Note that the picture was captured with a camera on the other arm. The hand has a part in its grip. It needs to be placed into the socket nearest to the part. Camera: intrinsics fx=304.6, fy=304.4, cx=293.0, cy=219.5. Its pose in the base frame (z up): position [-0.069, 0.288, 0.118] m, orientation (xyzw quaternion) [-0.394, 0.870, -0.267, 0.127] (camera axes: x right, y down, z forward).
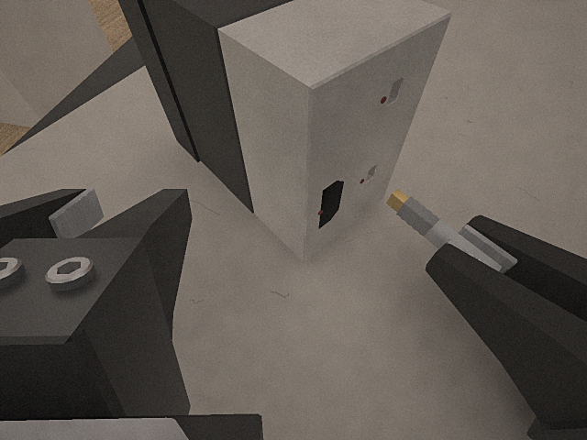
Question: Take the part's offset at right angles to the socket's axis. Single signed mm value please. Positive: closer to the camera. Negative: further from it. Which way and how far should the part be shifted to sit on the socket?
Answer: 4.0
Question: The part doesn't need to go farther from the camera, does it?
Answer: No, it doesn't.
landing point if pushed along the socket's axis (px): (370, 180)
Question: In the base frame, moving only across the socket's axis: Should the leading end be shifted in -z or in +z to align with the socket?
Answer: +z
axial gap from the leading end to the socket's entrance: 10.3 mm
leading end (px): (391, 195)
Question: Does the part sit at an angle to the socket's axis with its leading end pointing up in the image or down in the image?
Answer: up
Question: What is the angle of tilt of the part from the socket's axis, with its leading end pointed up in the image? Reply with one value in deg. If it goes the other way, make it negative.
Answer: 3
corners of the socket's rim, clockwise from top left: (369, 170), (377, 164), (373, 177), (365, 183)
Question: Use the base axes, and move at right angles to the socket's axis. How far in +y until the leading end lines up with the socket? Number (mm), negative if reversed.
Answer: 0.9
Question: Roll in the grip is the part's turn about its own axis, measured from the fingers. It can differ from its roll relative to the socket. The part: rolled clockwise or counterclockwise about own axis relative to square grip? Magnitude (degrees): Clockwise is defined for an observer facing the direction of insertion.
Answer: Unclear from this view: probably between 18° clockwise and 10° counterclockwise. A closer look or another angle would help.
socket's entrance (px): (371, 173)
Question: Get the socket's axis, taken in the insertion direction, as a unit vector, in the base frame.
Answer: [1.00, 0.00, 0.00]
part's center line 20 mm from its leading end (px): (436, 231)
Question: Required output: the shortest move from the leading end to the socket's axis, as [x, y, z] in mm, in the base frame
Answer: [0.0, 0.9, 4.4]
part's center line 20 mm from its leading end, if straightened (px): (437, 229)
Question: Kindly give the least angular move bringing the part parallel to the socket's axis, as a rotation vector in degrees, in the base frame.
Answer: [0, 6, -1]
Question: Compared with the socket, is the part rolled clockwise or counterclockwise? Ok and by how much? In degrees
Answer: Hard to tell from this view: probably between 11° clockwise and 17° counterclockwise. I'd look again from closer, or from another side.
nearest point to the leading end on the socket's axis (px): (393, 189)
